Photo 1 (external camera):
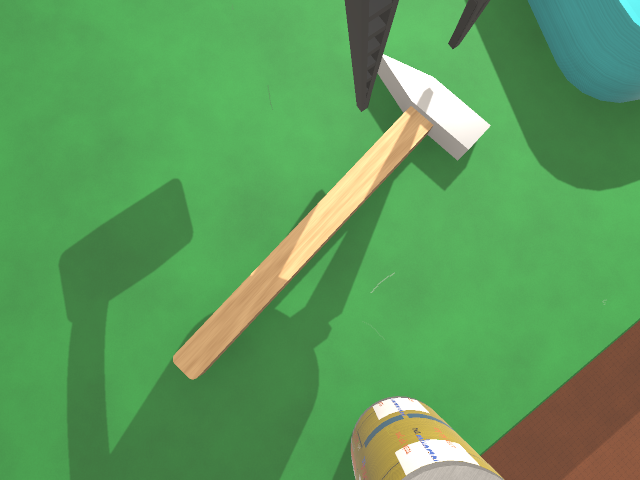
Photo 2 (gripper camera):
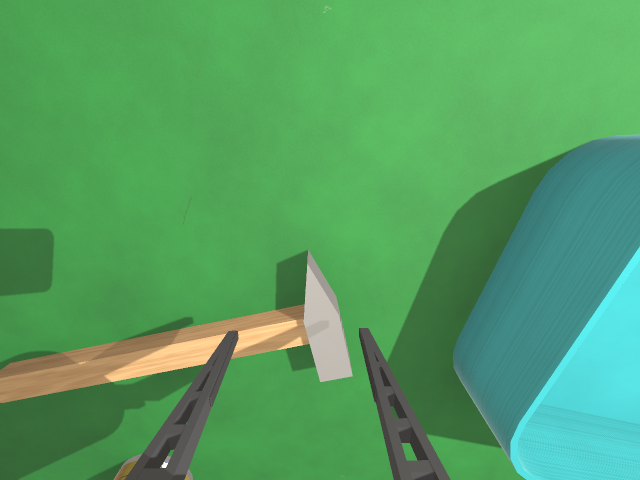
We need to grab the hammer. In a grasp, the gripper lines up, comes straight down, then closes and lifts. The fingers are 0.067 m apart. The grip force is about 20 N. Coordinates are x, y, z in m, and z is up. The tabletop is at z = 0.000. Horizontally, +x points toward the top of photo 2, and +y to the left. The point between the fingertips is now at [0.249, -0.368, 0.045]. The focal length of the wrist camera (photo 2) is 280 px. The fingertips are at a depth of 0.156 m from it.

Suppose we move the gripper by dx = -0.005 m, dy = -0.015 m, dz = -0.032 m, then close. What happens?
It's held firmly, and lifts cleanly.
